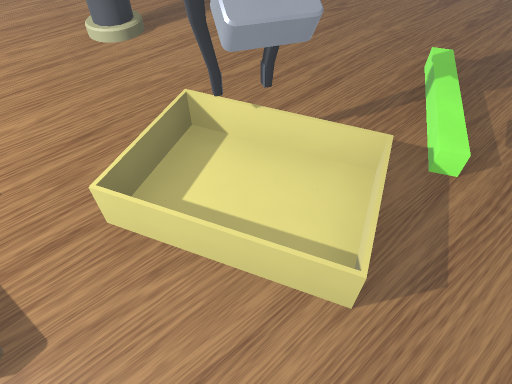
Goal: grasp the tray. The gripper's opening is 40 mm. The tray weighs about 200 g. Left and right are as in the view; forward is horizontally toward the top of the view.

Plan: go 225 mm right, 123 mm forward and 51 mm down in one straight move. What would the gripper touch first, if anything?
The bar
